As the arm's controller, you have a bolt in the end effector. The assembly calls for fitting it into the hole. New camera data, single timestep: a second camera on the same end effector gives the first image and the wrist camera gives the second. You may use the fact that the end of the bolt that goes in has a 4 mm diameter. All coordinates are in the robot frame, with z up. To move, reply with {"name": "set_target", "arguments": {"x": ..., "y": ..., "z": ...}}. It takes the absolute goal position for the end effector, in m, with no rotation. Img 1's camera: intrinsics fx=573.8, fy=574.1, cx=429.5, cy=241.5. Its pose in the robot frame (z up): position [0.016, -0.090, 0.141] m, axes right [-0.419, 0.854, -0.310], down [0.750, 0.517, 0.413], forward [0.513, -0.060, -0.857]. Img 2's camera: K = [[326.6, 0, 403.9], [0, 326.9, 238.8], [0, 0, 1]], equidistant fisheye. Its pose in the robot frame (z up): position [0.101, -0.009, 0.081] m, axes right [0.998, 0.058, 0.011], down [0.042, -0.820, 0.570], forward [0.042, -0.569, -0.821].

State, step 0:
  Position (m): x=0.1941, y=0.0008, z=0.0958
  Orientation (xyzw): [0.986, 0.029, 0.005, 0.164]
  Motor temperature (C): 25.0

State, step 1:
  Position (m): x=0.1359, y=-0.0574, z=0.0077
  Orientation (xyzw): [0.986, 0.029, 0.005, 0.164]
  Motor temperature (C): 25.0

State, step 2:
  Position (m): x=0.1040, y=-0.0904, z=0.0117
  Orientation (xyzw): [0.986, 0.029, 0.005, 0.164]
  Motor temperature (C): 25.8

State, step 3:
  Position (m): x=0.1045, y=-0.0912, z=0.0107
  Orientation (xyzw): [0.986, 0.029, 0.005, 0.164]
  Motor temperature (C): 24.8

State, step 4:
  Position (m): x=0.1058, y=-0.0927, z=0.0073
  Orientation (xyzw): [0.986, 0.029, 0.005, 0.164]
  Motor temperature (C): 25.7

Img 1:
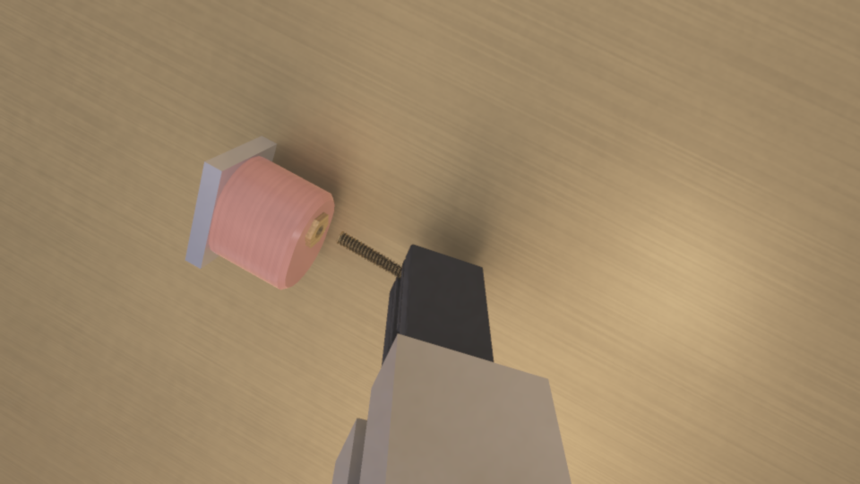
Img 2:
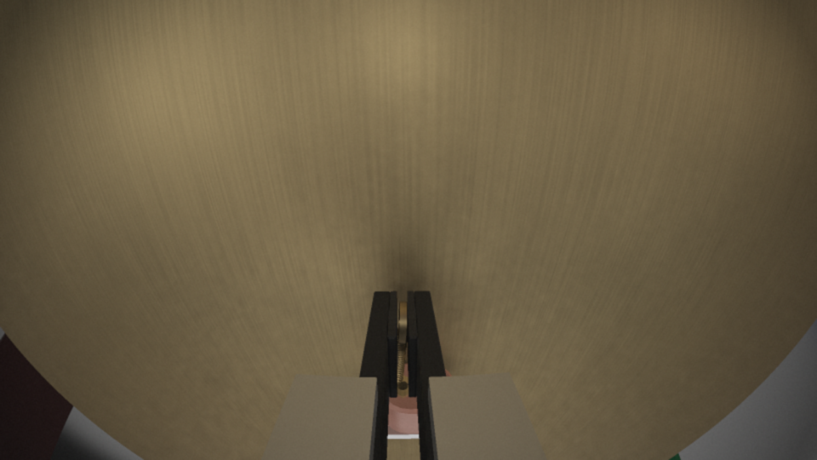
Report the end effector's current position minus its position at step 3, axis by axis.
x=0.0013, y=-0.0015, z=-0.0034

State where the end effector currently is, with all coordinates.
x=0.1058, y=-0.0927, z=0.0073

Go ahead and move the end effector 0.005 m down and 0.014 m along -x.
{"name": "set_target", "arguments": {"x": 0.0918, "y": -0.0927, "z": 0.0023}}

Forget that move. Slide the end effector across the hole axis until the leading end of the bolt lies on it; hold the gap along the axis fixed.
{"name": "set_target", "arguments": {"x": 0.1075, "y": -0.0926, "z": 0.0072}}
